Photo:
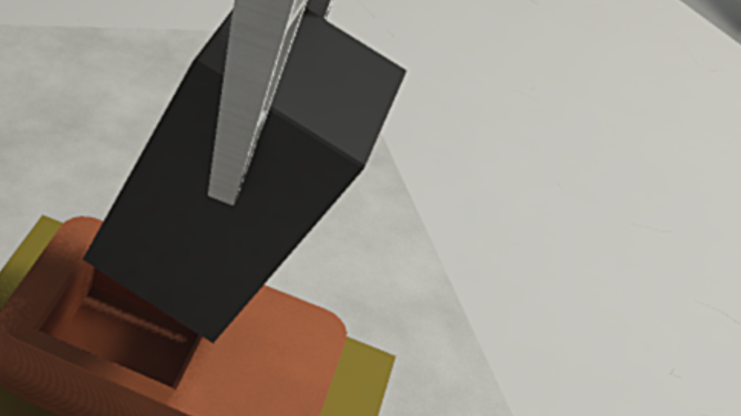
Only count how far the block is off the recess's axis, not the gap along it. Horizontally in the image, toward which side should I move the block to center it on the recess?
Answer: The left.

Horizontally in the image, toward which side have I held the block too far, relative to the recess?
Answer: The right.

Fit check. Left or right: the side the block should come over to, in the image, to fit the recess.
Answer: Left

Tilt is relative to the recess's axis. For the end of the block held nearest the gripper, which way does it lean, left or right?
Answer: right

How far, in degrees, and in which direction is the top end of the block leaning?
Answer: 14° to the right

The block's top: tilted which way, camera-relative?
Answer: Toward the camera.

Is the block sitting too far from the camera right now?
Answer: Yes

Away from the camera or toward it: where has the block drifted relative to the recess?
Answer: Away from it
